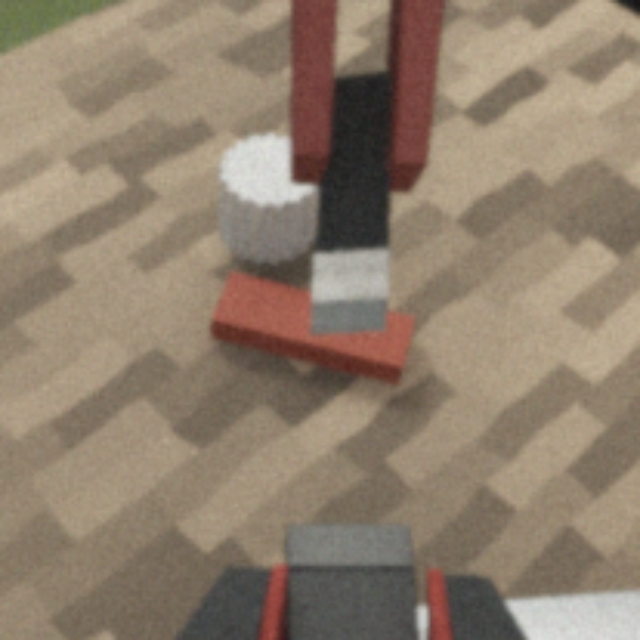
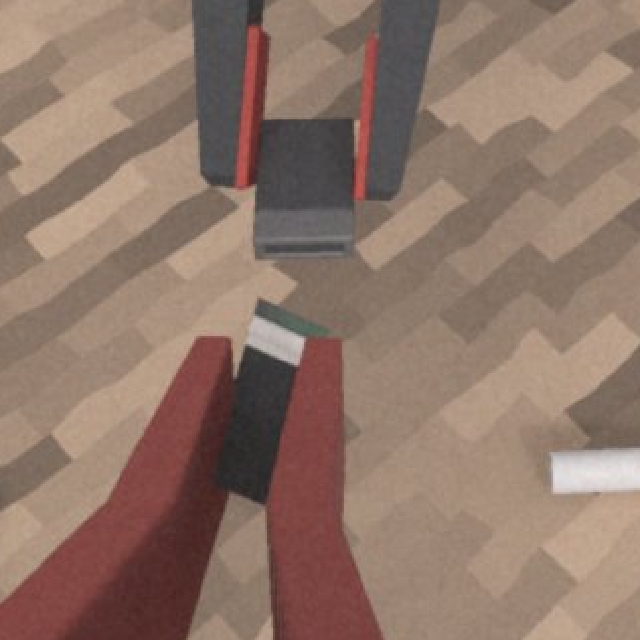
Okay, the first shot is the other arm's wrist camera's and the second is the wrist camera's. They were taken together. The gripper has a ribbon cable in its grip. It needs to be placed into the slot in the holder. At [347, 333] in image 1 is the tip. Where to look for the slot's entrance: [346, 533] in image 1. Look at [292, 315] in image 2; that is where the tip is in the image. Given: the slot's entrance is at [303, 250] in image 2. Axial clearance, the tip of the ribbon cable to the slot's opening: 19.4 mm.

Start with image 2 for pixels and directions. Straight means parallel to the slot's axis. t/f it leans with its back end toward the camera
true

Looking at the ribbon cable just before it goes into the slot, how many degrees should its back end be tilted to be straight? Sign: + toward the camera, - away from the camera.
-21°

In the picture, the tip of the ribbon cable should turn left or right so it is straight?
left

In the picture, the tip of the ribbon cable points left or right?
right

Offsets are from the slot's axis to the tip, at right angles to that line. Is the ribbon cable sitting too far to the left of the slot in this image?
Yes

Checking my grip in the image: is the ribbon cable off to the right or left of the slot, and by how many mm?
Left, 1.2 mm

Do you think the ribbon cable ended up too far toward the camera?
Yes

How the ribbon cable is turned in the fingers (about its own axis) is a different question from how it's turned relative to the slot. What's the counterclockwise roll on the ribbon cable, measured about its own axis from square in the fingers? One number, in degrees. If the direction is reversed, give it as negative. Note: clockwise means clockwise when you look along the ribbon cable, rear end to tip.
-29

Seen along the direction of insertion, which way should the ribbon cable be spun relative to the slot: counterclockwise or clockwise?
It should be spun counterclockwise.

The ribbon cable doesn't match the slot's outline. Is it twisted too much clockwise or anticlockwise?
clockwise
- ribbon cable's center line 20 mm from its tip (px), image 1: [355, 175]
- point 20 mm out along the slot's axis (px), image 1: [338, 381]
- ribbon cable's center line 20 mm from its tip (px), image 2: [271, 413]
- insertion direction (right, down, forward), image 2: [-0.06, -0.78, 0.63]
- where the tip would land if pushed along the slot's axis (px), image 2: [297, 197]
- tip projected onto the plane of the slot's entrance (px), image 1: [356, 483]
